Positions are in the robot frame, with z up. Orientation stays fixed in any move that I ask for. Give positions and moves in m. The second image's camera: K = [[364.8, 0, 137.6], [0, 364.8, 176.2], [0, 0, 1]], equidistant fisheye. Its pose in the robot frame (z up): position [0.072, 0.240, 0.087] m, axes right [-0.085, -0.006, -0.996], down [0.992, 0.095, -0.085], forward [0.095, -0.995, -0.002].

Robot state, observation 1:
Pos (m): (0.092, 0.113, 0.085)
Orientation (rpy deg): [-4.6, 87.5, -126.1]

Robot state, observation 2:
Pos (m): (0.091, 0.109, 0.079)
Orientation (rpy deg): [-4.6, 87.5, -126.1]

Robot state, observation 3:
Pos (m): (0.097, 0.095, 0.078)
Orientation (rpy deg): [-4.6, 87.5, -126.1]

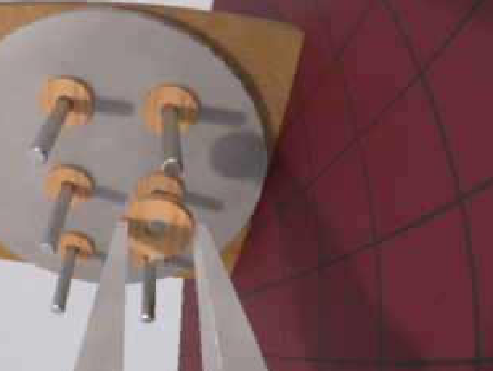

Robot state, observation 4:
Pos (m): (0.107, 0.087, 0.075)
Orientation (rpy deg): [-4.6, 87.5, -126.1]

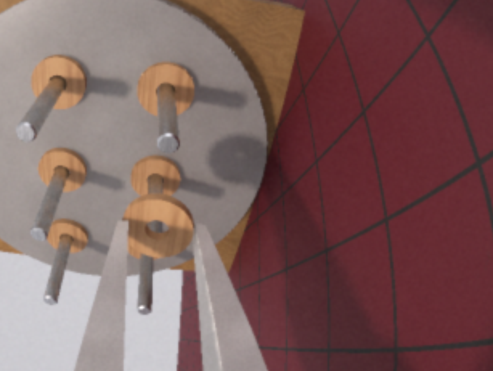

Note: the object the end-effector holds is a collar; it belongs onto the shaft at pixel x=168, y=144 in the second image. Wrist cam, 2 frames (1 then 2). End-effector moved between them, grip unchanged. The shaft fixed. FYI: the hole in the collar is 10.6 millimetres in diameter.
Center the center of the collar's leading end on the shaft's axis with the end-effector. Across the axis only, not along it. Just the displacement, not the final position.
(-0.030, 0.017, 0.000)

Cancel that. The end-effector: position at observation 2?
(0.091, 0.109, 0.079)

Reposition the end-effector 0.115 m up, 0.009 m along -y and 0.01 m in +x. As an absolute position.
(0.117, 0.078, 0.190)
